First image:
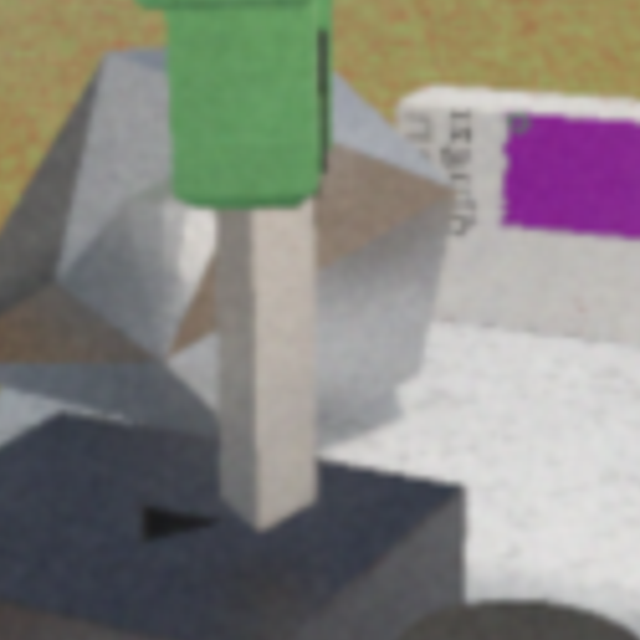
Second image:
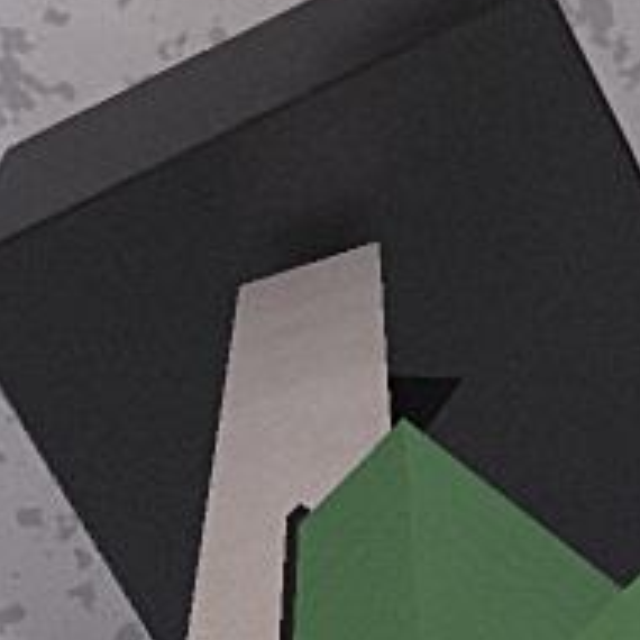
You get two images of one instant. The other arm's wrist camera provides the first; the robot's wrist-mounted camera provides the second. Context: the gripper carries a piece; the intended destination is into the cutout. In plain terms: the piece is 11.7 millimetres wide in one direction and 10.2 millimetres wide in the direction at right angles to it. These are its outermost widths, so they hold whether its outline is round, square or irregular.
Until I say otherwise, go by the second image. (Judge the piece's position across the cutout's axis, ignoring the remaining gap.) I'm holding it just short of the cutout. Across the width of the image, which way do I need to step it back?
To the right.

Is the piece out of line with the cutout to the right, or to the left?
left

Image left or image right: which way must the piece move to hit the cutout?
Image right

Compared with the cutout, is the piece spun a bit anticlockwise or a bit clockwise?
anticlockwise

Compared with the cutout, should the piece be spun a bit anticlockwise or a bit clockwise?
clockwise

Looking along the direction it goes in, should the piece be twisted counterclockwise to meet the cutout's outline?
No.

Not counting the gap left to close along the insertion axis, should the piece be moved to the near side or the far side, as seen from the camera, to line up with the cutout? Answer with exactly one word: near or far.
far

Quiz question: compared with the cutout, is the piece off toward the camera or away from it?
Toward it
